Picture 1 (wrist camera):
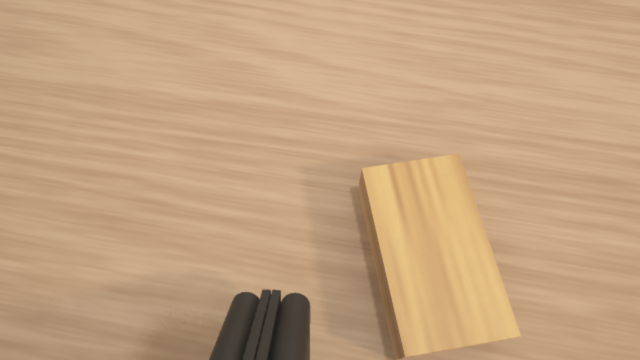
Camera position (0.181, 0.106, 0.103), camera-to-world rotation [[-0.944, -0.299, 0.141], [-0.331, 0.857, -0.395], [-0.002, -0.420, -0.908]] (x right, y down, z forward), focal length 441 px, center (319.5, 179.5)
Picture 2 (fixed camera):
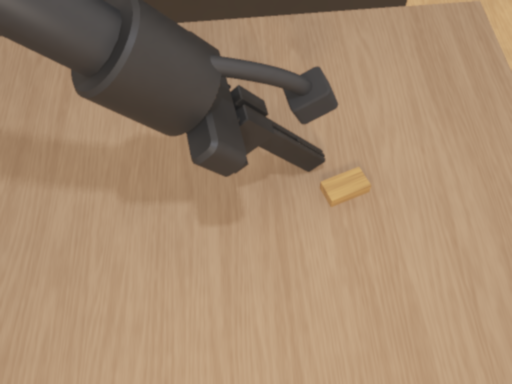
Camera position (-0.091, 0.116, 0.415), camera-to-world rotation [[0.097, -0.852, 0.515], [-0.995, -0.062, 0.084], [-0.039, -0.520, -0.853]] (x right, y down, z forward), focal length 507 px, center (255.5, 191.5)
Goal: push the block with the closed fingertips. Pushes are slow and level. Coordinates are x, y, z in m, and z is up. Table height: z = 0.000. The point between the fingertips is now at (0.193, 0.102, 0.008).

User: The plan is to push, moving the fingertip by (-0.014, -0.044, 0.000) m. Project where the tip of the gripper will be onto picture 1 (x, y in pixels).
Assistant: (397, 175)

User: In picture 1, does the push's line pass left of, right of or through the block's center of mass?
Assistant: Left of it

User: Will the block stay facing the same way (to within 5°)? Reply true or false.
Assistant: false
